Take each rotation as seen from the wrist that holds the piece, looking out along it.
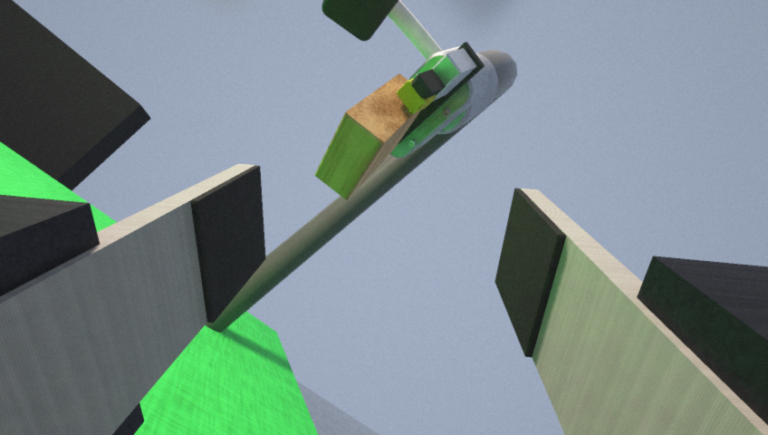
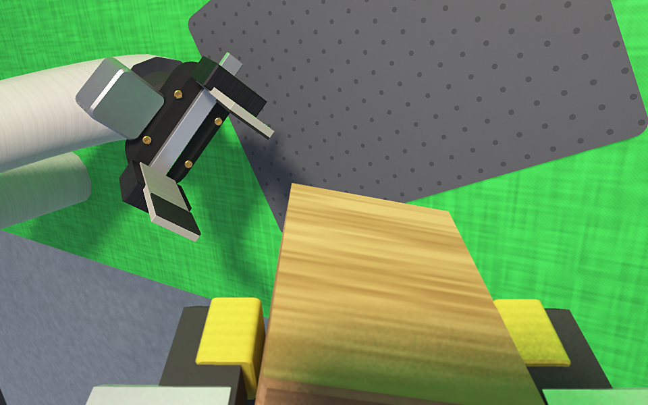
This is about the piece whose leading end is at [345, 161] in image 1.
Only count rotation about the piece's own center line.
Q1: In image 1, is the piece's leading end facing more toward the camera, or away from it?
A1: toward

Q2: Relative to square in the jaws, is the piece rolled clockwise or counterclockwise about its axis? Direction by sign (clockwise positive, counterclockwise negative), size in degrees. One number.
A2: 11

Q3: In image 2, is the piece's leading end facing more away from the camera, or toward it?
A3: away
